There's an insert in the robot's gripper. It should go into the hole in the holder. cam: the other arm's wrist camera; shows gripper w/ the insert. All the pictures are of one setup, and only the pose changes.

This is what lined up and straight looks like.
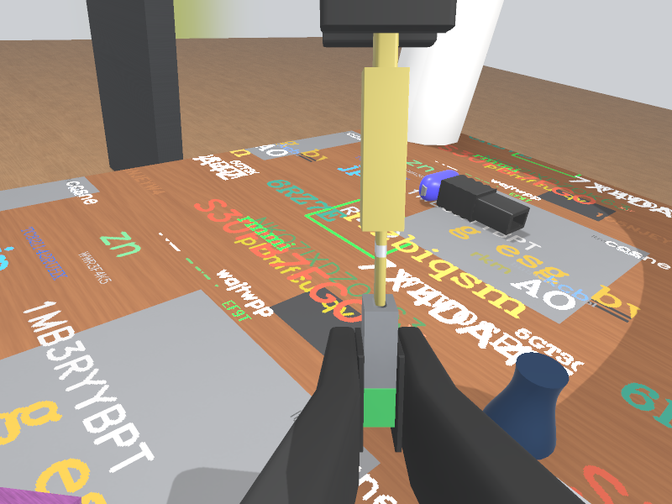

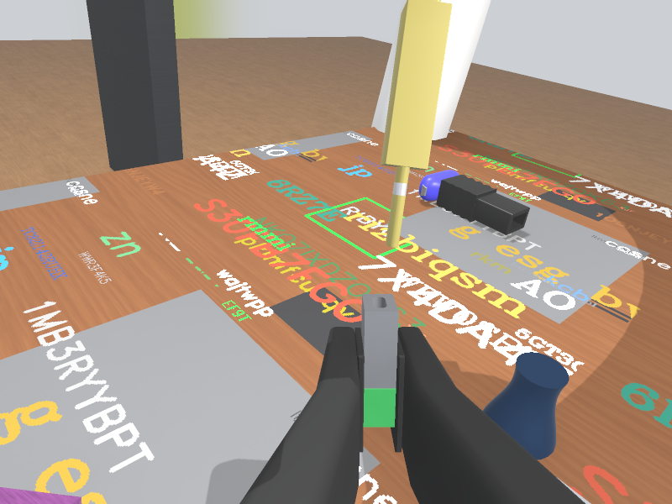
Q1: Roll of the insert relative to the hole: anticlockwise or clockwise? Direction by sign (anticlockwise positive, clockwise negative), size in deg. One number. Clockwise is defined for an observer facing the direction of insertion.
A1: 1
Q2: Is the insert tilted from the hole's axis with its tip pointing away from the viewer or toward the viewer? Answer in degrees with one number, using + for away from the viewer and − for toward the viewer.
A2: -7
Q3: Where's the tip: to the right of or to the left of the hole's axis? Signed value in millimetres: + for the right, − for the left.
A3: 2.0
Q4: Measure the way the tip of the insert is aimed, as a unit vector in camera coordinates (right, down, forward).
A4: [-0.12, 0.98, 0.14]

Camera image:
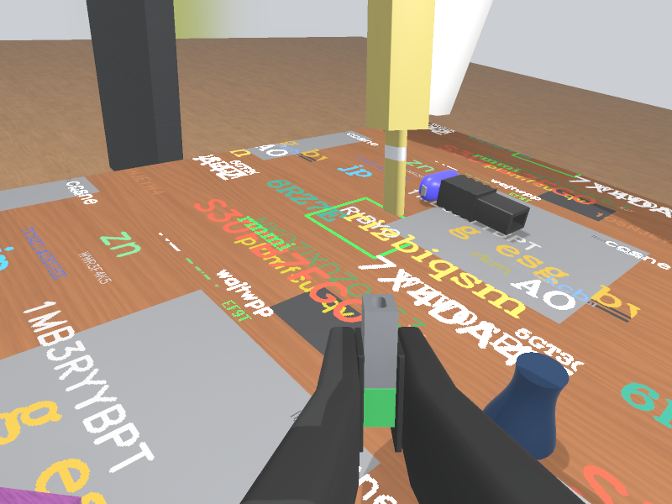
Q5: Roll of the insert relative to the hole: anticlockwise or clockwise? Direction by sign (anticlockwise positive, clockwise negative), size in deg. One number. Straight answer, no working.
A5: 23
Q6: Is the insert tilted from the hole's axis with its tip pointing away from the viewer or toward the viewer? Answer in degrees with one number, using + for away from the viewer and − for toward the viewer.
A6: 4
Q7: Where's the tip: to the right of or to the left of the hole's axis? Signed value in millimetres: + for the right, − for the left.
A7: 2.1
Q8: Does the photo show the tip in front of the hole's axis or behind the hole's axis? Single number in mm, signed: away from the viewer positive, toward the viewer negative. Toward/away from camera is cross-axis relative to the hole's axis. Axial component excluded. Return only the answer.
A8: -2.6
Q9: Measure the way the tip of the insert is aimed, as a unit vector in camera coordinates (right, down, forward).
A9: [0.00, 0.95, 0.31]

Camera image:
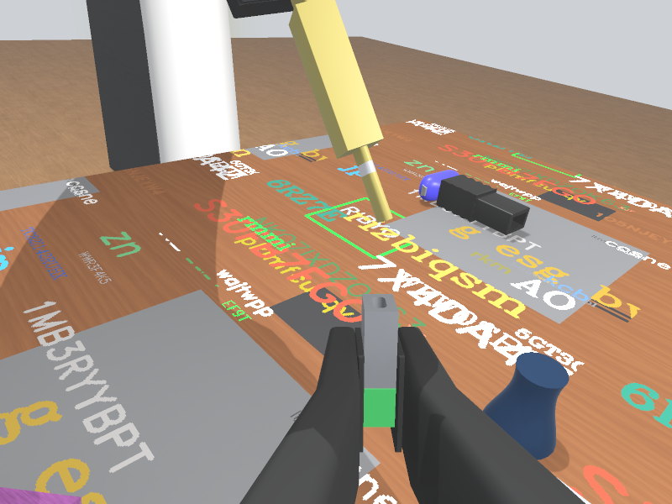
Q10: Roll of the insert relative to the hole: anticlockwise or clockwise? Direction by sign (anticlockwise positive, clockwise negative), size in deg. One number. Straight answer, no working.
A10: 16
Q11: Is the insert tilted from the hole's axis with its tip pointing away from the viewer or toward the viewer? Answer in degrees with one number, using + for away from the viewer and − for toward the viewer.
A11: -7
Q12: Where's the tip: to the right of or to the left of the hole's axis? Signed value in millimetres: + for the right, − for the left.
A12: 0.7
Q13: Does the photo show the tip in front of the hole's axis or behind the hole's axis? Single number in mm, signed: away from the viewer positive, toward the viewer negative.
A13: 5.2
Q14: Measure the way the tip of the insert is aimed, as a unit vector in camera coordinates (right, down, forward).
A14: [0.34, 0.94, 0.08]

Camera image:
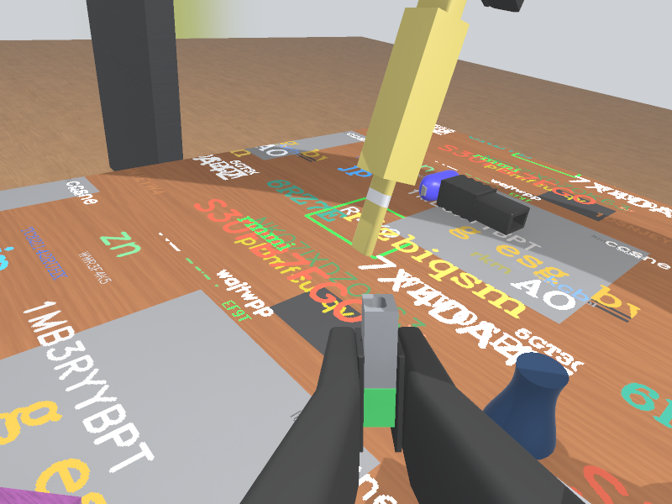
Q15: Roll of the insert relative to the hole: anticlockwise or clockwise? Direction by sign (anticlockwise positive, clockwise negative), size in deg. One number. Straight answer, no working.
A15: 32
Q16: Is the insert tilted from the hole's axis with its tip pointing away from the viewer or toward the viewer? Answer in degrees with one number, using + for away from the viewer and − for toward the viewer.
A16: 0
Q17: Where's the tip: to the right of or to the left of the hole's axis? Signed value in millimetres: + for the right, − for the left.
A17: -3.6
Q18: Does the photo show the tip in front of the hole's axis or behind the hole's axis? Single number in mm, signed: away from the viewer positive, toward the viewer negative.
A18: -0.4
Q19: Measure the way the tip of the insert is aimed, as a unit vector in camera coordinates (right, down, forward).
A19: [-0.28, 0.92, 0.26]

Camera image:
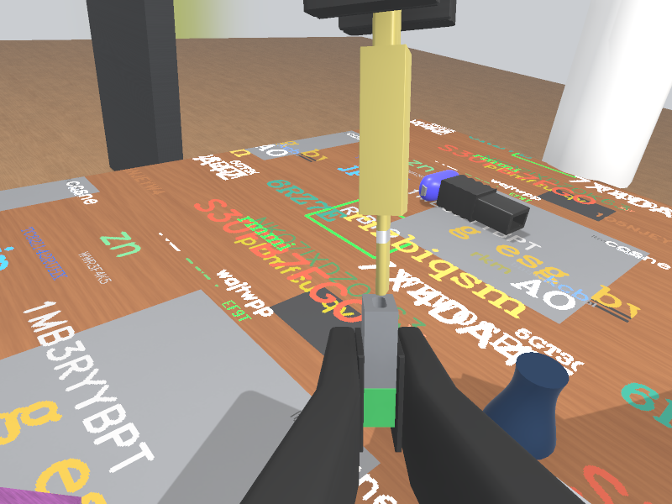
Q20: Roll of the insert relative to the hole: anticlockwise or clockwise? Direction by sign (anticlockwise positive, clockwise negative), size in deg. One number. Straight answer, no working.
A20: -15
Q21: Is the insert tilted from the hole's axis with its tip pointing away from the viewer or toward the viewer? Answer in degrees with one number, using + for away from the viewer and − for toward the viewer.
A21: -4
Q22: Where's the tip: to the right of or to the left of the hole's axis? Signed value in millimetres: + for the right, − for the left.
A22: 0.5
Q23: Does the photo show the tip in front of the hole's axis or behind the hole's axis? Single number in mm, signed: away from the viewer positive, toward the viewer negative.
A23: -3.2
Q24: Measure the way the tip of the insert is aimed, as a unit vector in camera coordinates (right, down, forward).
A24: [0.00, 0.98, 0.18]

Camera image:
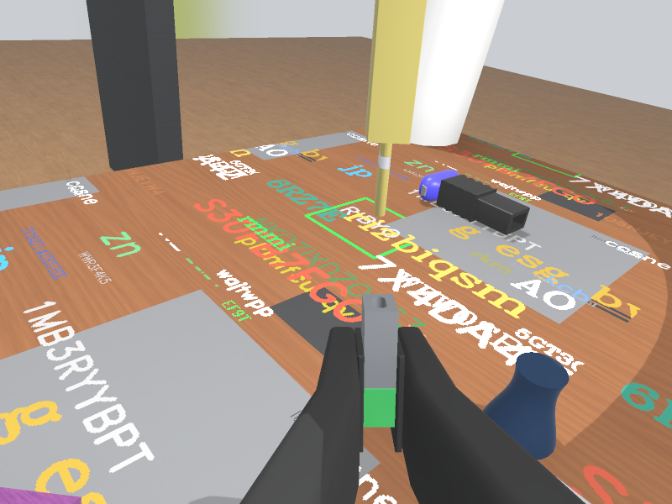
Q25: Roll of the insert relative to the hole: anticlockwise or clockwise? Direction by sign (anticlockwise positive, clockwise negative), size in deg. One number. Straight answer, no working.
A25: 0
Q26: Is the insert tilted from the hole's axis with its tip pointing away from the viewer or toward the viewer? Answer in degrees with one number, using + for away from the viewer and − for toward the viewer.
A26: 13
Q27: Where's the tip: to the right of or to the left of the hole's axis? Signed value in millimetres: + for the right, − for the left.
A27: -0.4
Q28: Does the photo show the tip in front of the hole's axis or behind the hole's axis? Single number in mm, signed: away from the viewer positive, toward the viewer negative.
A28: 6.0
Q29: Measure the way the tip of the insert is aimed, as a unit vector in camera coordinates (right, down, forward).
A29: [-0.05, 0.89, 0.46]

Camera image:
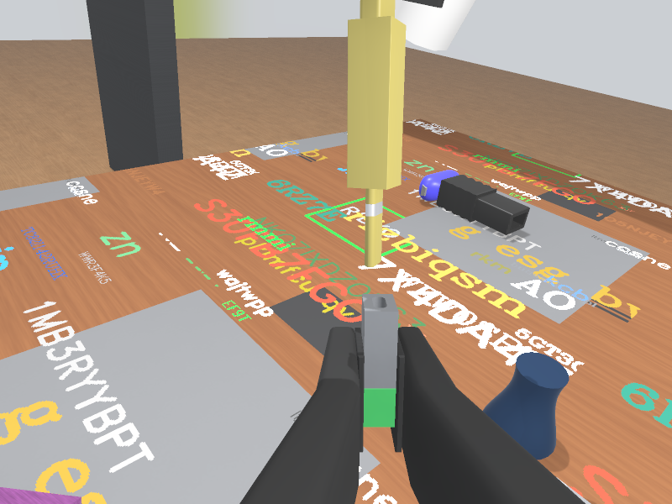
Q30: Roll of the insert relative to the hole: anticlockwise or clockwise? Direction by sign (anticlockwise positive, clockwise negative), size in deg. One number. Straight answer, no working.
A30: -24
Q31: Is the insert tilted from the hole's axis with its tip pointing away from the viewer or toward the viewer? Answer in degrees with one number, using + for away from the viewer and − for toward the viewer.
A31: 0
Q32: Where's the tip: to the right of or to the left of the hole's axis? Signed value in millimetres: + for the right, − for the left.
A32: -1.3
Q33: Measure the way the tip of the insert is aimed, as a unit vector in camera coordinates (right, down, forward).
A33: [0.00, 0.97, 0.24]
